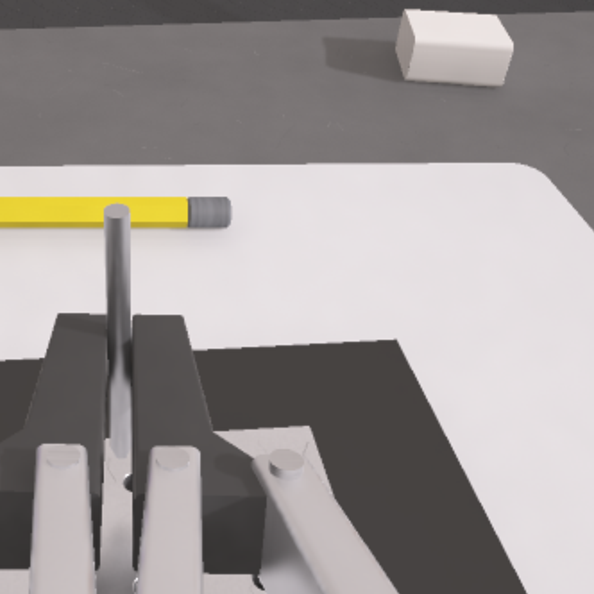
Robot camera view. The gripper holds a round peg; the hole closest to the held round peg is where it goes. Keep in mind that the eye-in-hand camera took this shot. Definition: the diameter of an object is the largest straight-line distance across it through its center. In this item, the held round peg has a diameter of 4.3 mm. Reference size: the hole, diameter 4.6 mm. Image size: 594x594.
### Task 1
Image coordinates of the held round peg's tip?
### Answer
x=121, y=453
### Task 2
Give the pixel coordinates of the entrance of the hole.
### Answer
x=134, y=482
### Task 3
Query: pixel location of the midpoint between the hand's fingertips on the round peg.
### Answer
x=119, y=344
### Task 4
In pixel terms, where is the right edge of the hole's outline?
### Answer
x=144, y=482
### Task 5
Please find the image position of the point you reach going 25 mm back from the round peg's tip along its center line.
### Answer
x=119, y=363
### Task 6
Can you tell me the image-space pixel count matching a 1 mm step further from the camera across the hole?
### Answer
4.0
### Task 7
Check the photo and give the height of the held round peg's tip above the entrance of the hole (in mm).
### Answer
14.1
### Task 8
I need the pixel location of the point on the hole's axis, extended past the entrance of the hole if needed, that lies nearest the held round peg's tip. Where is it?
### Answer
x=135, y=439
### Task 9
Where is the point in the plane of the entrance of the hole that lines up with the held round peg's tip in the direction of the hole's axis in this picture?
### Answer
x=120, y=496
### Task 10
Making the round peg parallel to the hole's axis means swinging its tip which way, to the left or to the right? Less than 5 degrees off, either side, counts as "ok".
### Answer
ok
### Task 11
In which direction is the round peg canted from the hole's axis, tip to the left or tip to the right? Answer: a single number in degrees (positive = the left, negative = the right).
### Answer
-1
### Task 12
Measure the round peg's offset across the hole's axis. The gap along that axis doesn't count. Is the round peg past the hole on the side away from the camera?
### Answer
No
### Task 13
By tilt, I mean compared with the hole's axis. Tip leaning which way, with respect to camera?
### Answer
Toward the camera.
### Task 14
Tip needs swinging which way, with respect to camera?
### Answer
Away from the camera.
